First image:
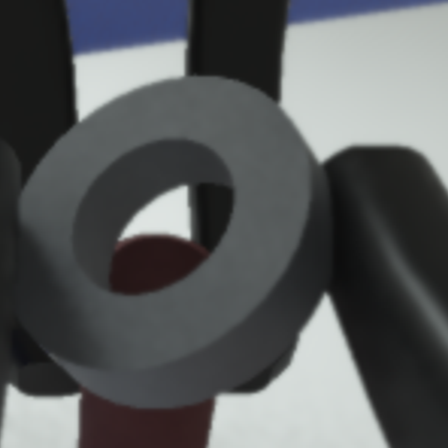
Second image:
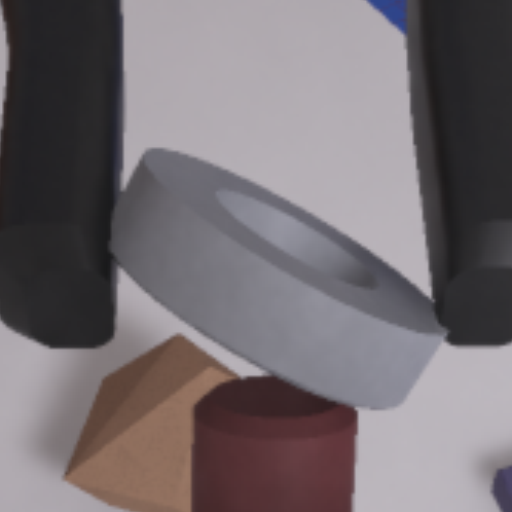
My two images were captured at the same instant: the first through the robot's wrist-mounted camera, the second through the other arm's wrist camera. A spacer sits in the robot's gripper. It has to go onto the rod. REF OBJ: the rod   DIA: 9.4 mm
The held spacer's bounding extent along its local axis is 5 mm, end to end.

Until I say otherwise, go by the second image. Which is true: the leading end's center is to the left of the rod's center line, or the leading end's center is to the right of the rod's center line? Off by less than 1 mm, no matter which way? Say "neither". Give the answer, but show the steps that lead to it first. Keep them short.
Leading end at (252, 314), rod at (275, 395)
Gap along the axis ≈ 4.6 mm
Pushed straight on, it lands at (250, 391)
Its miss has a component of 24.5 px to the left
Scale that way ≈ 17.53 px/mm
Offset = 24.5 / 17.53 = 1.4 mm
Answer: Left

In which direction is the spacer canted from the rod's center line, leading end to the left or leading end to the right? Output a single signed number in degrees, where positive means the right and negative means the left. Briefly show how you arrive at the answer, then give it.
Leading end at (252, 314)
10 mm back along its center line: (344, 158)
If it were straight, that would be at (257, 135)
The difference has a component of 88.2 px to the right
At about 18.59 px/mm, that's 88.2 / 18.59 = 4.7 mm
Its tail end leans asin(4.7 / 10) = 28° that way, so its leading end points to the left
Answer: -28

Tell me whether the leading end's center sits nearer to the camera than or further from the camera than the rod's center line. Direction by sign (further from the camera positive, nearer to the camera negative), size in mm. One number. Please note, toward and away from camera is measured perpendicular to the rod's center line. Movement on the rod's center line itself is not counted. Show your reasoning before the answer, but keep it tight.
The second image: leading end at (252, 314), rod at (275, 395)
The first image: leading end at (186, 257), rod at (159, 288)
Let g be the gap along the axis, d the offset away from the second image's camera, and s the offset to the right in the second image
s ≈ -1.4 mm
In the second image it looks 4.5 mm out along the axis: 0.95 g + 0.32 d = 4.5
In the first image it looks 2.0 mm out along the axis: 0.53 g - 0.85 d - 0.06 s = 2.0
Solving: g = 4.5 mm, d = 0.6 mm
Answer: 0.6

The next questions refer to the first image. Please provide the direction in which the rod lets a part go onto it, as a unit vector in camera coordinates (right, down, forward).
[-0.01, 0.66, 0.75]

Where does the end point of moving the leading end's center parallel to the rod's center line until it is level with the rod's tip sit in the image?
(181, 298)

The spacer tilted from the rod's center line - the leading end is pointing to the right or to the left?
Right

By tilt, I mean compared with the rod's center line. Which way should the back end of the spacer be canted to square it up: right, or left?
It should be canted right.

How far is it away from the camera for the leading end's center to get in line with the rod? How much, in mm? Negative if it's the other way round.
0.5
